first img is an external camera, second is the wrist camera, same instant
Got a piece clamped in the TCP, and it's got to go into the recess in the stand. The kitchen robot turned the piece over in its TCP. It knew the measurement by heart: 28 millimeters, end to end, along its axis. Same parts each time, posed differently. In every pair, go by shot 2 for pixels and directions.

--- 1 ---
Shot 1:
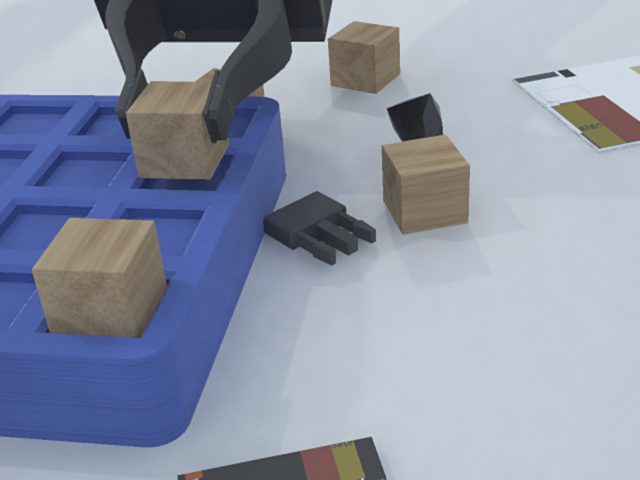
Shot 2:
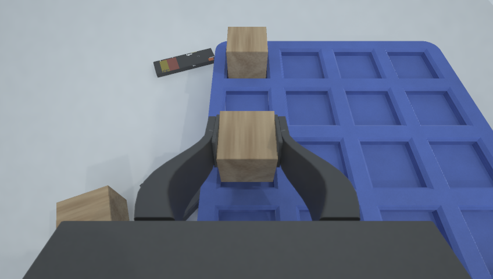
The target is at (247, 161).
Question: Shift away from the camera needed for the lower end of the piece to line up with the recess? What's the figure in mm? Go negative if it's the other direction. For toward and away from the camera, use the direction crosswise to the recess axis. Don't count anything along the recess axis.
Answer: 0
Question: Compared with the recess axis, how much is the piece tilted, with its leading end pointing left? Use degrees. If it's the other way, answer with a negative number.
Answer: 0
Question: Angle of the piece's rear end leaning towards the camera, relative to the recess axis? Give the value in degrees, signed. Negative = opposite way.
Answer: 0
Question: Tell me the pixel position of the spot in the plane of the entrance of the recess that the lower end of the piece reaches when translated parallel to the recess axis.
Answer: (247, 161)

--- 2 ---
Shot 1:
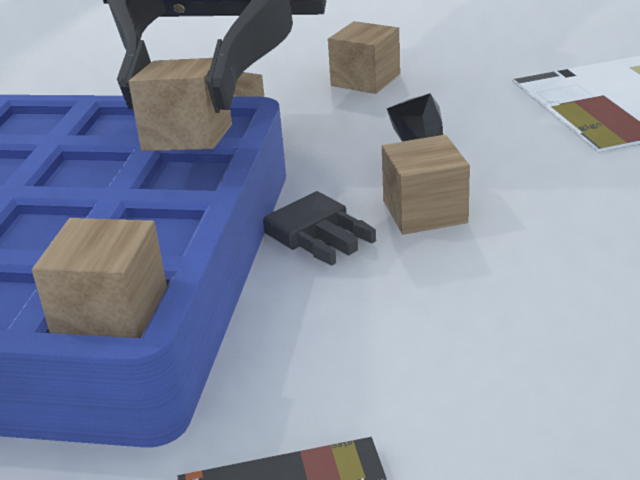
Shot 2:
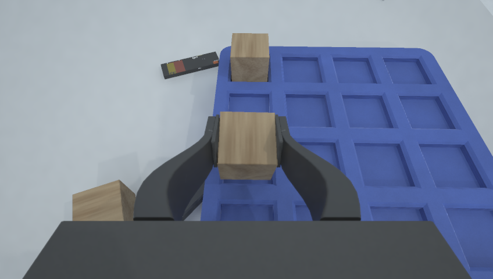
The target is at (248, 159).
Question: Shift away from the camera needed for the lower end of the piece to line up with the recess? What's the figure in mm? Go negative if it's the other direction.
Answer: +4
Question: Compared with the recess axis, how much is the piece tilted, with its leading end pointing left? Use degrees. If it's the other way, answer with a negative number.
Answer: +2
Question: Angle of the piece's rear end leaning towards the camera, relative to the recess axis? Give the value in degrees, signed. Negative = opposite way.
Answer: +8
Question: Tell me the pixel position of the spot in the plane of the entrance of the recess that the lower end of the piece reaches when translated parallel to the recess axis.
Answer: (245, 164)

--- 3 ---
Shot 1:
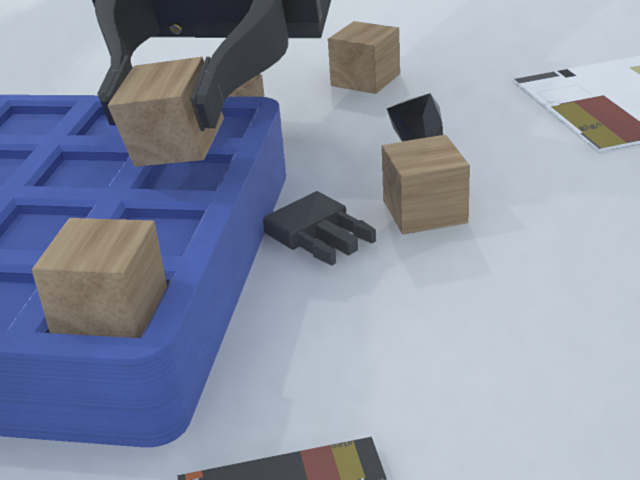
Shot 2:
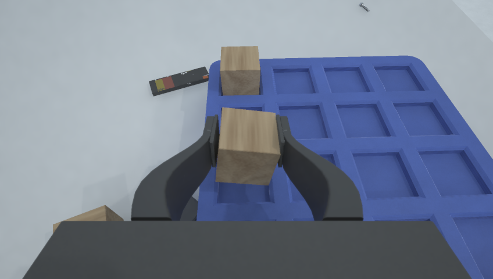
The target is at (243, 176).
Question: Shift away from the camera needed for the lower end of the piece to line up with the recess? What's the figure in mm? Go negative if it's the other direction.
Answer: -3
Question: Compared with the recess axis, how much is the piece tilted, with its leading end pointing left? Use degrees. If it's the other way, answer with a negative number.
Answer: +9
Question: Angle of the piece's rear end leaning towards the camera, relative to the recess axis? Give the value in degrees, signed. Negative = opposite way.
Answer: -6
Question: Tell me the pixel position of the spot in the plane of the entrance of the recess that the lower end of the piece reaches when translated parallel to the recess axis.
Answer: (242, 172)

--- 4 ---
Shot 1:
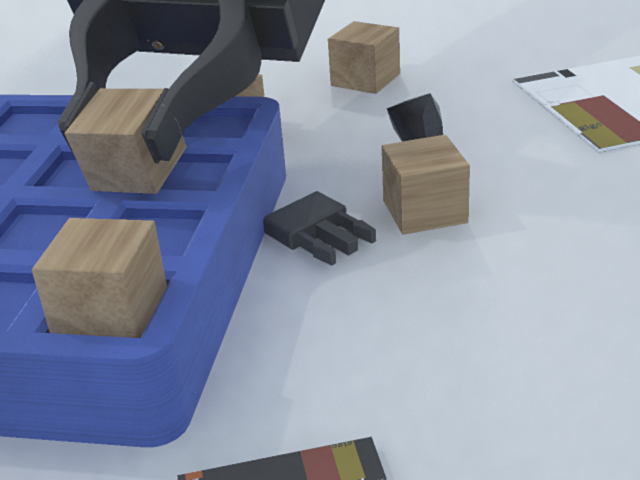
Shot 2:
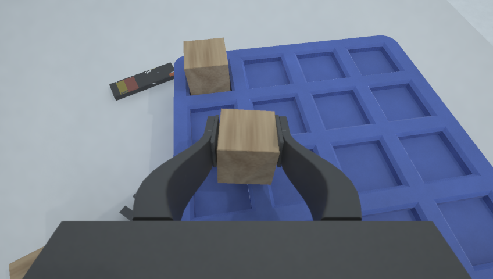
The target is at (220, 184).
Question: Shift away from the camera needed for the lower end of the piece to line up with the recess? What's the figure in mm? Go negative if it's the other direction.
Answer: -10
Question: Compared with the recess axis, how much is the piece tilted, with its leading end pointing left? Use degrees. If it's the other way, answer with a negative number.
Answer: +6
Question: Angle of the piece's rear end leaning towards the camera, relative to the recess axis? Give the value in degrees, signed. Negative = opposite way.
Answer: -10
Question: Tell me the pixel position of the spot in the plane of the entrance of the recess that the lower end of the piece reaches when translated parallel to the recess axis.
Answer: (244, 165)

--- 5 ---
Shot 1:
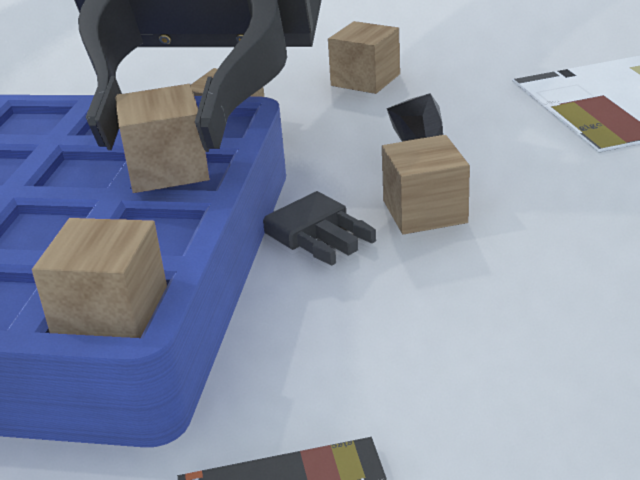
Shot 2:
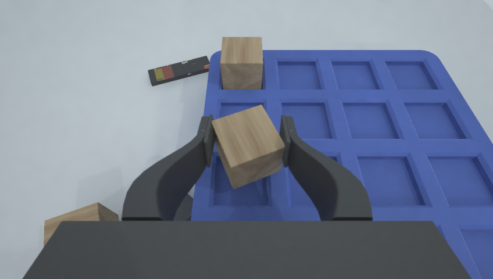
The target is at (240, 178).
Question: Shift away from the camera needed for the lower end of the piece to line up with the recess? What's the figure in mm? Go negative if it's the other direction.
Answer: -10
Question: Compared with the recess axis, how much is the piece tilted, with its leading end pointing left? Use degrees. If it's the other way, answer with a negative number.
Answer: 0
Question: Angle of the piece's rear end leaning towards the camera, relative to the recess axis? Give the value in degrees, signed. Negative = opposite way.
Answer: 0
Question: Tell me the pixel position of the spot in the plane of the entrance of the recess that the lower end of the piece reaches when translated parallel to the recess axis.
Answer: (247, 162)

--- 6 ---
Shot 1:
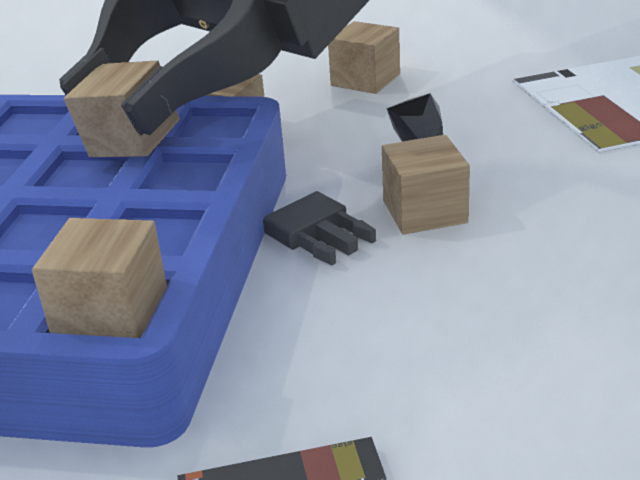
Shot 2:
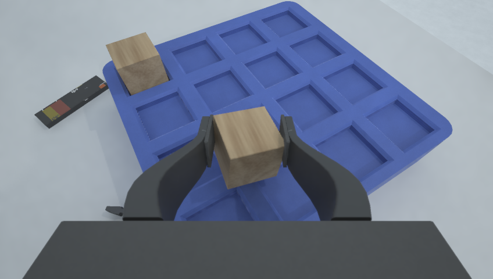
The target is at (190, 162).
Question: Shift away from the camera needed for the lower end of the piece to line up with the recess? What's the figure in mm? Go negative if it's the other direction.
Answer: +10
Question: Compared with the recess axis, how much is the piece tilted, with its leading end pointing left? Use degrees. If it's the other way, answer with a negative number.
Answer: +8
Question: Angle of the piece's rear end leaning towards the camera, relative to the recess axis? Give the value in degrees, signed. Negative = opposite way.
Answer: -6
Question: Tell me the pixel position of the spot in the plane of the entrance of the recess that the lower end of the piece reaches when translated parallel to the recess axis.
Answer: (243, 164)
